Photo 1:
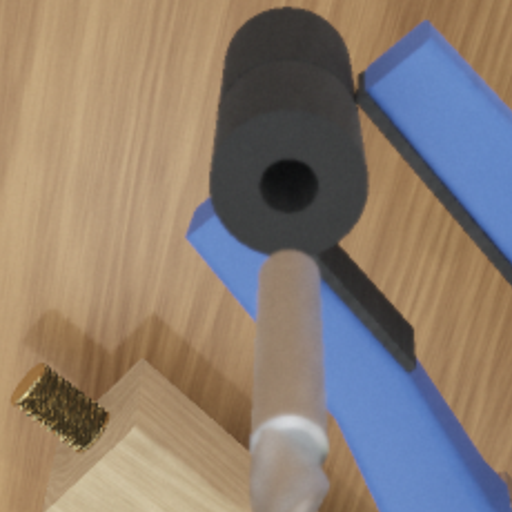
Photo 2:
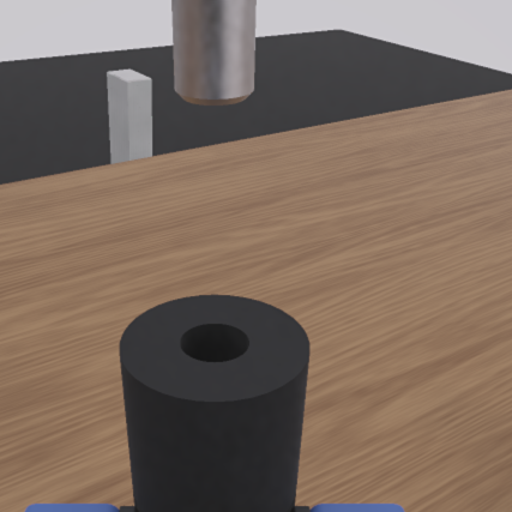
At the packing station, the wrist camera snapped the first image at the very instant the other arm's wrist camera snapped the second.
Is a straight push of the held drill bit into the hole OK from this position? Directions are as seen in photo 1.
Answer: Yes. It's lined up and straight, so push it straight in.
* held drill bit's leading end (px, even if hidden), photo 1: (289, 275)
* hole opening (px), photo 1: (288, 186)
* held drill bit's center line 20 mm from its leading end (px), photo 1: (289, 405)
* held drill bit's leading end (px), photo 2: (214, 96)
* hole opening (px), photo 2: (214, 342)
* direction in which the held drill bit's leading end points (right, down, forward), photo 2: [0.01, 0.82, 0.58]
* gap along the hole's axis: 19 mm
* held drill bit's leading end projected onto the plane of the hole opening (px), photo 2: (214, 341)
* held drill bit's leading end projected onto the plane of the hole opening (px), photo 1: (288, 185)
